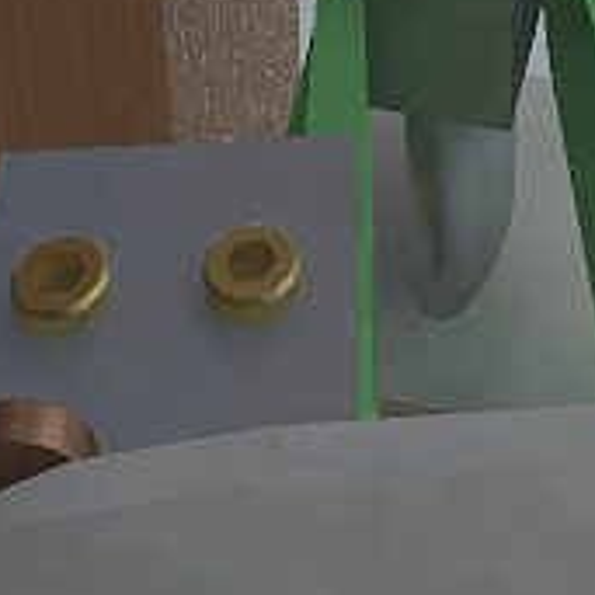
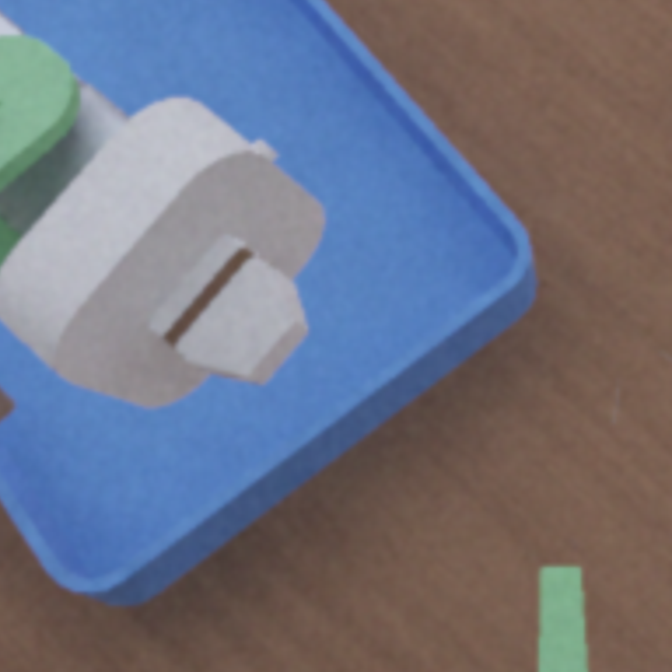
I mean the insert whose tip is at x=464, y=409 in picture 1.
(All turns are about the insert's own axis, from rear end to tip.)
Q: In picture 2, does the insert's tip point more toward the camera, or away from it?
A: toward
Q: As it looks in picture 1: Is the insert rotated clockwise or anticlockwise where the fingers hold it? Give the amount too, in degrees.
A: clockwise, 18°
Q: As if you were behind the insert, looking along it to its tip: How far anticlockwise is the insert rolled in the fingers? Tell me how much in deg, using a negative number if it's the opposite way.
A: -18
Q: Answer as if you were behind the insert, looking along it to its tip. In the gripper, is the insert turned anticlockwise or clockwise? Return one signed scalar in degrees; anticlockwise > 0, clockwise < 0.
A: -18
